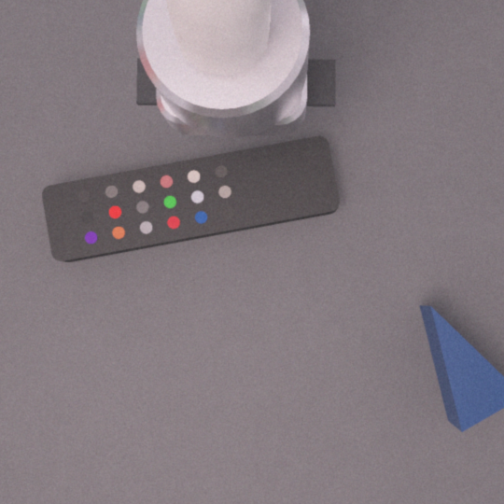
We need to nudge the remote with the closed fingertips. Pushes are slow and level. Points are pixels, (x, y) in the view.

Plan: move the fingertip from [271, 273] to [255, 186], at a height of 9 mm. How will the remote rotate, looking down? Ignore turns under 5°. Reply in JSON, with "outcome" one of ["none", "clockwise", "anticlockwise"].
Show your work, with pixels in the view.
In the view, it goes mostly up.
The center of mass is at [192, 199].
The push's line passes right of the center of mass.
Pushing up, right of the center of mass, turns it counterclockwise.
Answer: {"outcome": "anticlockwise"}
